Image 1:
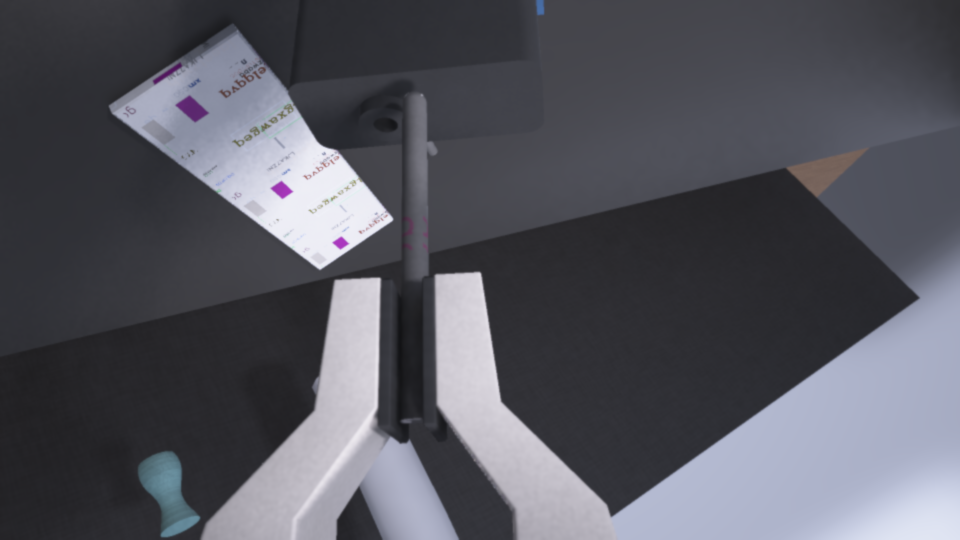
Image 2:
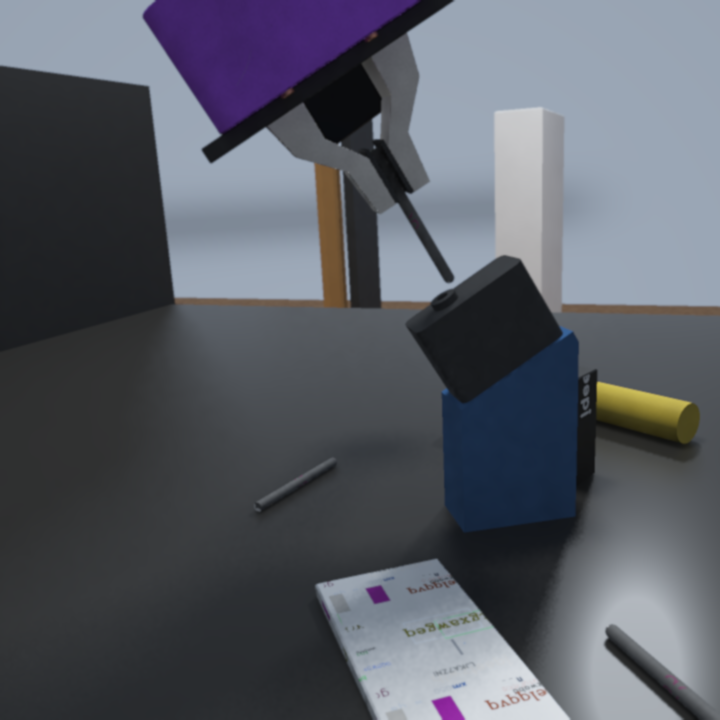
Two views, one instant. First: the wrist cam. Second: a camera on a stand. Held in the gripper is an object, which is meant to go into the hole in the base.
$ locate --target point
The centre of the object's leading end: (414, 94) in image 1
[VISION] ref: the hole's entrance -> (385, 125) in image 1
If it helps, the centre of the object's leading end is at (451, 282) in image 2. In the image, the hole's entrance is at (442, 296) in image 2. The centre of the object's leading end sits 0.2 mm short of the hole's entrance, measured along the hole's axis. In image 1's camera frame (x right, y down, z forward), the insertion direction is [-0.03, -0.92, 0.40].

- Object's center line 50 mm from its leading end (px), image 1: (415, 355)
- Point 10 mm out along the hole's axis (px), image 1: (384, 167)
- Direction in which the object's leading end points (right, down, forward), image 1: [-0.04, -0.93, 0.37]
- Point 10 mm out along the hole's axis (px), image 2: (429, 275)
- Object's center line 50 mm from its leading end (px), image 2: (387, 173)
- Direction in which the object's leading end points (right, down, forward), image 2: [0.53, 0.78, 0.33]
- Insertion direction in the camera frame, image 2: [0.54, 0.78, 0.30]
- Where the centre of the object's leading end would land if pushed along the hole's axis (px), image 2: (451, 282)
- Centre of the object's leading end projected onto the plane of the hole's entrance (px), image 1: (414, 93)
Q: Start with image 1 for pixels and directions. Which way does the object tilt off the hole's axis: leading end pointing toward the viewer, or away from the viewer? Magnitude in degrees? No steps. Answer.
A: Toward, 1 degree
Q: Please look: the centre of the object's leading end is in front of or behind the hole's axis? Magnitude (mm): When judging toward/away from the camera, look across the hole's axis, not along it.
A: In front, 10.3 mm
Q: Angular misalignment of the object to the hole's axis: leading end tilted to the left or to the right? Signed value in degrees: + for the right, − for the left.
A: -1
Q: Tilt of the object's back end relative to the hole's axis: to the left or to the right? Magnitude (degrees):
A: Right, 1 degree
